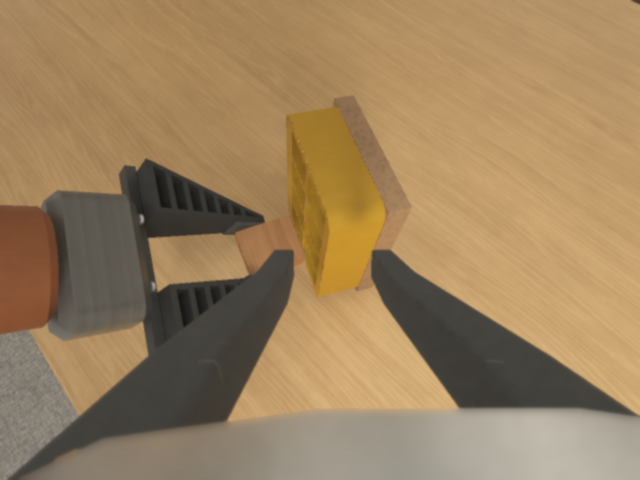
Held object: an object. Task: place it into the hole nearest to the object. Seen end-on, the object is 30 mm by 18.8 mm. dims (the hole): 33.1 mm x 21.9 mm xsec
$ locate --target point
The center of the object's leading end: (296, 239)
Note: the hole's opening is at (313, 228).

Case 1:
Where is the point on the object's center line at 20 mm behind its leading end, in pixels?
(268, 249)

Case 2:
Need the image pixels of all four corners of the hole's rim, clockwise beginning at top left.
(306, 198), (321, 241), (319, 257), (305, 217)

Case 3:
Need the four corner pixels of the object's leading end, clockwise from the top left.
(290, 215), (306, 256), (302, 262), (287, 224)

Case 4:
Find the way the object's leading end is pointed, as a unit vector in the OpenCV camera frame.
[0.91, -0.32, 0.27]

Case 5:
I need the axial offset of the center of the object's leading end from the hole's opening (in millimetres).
11

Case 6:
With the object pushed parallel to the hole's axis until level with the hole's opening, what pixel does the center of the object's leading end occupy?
(312, 235)

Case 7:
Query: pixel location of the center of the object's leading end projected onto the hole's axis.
(296, 232)

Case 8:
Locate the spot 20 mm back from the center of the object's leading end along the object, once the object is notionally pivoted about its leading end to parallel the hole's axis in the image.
(267, 246)

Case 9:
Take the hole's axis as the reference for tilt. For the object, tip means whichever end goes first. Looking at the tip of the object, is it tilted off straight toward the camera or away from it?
Away

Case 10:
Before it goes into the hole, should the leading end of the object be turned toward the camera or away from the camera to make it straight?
toward

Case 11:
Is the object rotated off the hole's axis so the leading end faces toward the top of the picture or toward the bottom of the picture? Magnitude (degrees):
6° up

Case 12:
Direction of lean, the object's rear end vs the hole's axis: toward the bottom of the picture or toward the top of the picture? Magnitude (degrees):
6° down

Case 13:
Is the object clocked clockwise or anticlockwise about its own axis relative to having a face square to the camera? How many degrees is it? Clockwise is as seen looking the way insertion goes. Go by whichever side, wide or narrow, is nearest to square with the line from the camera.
13° anticlockwise

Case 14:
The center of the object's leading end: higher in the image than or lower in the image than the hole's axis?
lower

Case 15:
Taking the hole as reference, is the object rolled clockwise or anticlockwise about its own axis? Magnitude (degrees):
14° clockwise

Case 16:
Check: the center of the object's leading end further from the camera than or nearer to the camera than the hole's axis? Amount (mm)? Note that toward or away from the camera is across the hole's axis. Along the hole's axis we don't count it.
Can't tell exactly from this view: probably between 5 mm further and 19 mm further. A closer look or another angle would help.
